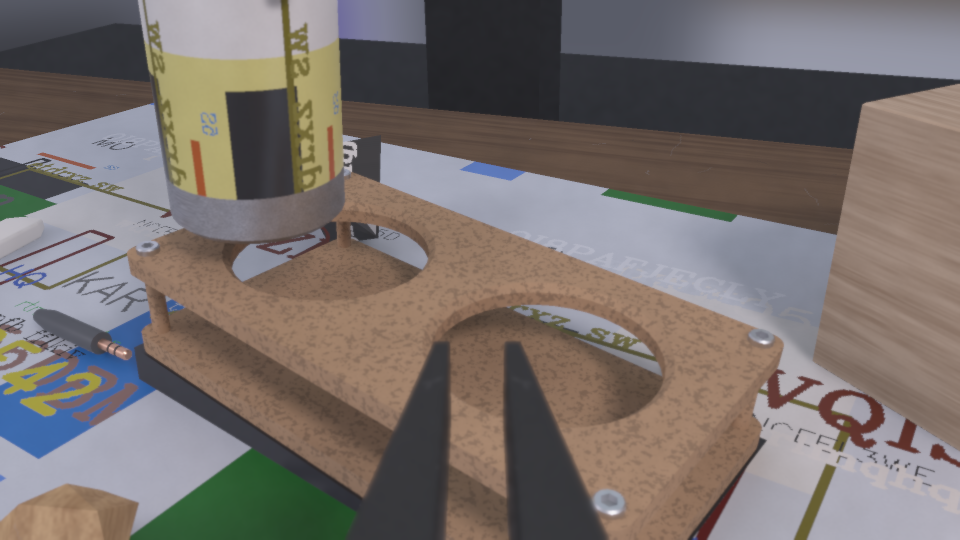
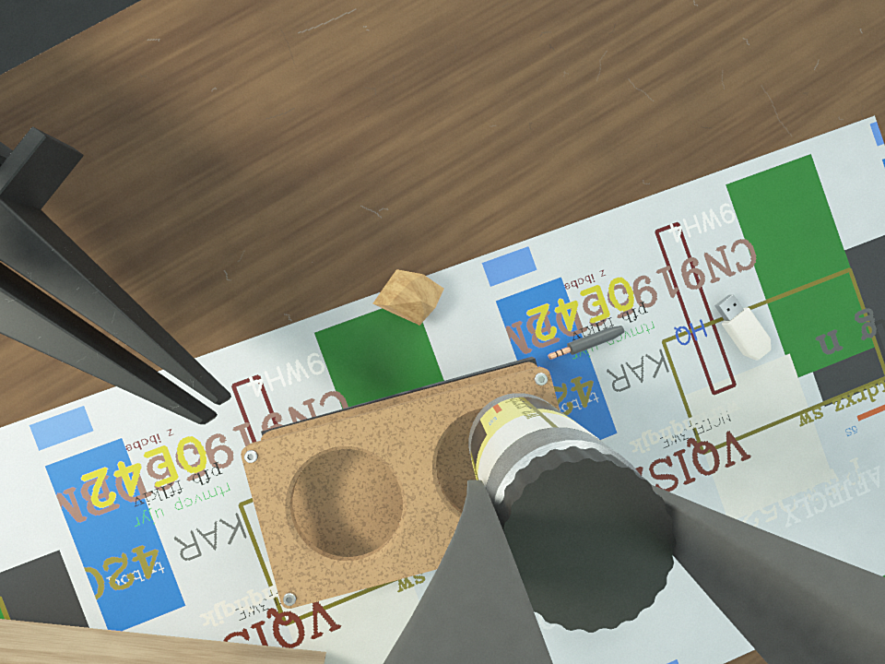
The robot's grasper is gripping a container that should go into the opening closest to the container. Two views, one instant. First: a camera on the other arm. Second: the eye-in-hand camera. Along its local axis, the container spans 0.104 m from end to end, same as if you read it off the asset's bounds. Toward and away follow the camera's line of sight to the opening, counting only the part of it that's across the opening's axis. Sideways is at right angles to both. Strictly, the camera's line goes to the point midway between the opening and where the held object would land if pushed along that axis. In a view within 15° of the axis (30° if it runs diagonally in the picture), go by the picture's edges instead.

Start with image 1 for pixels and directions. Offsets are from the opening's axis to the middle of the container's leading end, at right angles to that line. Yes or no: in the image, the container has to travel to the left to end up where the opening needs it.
No
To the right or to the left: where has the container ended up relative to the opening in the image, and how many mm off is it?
To the left, 19.3 mm
